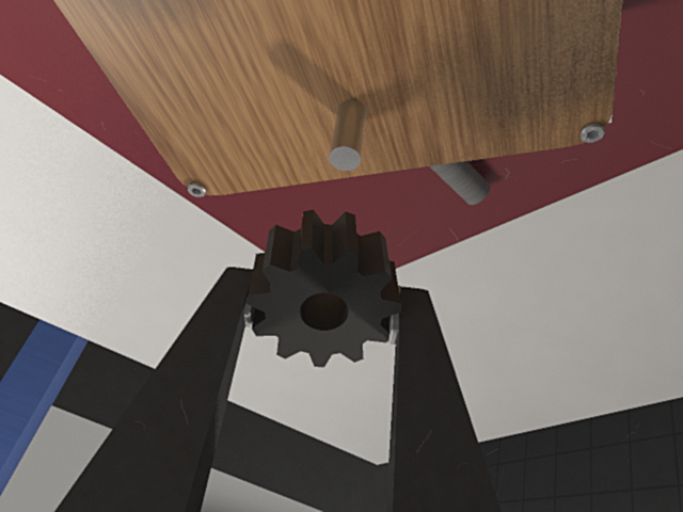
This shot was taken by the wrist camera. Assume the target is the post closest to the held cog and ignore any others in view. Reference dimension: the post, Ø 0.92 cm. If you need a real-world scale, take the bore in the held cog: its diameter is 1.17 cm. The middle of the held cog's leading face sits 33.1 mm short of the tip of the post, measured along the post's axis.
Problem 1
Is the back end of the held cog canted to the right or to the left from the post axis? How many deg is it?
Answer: Right, 5 deg
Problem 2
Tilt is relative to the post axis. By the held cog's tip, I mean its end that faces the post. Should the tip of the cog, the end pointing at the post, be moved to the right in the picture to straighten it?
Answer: Yes
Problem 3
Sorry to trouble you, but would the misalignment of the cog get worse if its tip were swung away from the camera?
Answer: Yes
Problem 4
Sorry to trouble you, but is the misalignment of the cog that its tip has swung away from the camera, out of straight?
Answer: Yes
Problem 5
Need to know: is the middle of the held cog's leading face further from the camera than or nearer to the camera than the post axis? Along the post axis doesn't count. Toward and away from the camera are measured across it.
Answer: Further
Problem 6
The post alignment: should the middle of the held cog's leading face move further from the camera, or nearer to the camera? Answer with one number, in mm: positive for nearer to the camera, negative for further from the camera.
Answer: 9.3
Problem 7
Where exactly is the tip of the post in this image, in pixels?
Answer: (344,159)
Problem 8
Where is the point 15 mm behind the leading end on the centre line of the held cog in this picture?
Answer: (324,306)
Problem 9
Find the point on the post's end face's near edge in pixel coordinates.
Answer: (346,147)
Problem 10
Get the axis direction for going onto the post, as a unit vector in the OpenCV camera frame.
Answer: [0.11, -0.79, 0.61]
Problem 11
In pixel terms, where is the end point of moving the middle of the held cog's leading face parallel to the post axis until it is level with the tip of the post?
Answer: (338,181)
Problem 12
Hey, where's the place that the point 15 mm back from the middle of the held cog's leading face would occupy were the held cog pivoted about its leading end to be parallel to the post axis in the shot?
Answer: (317,318)
